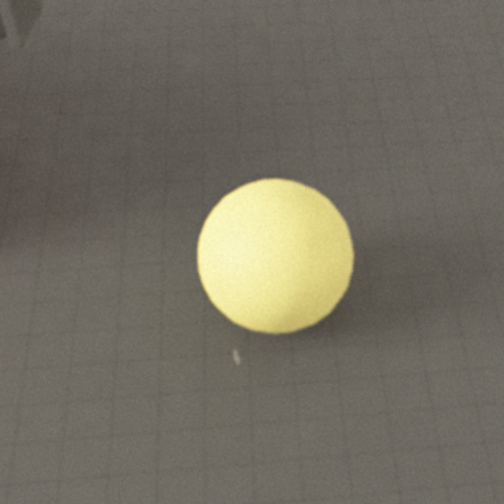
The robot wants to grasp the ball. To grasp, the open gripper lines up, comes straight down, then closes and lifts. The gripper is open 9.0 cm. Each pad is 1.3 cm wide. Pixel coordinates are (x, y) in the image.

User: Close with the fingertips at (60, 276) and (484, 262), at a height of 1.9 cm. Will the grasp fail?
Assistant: No.
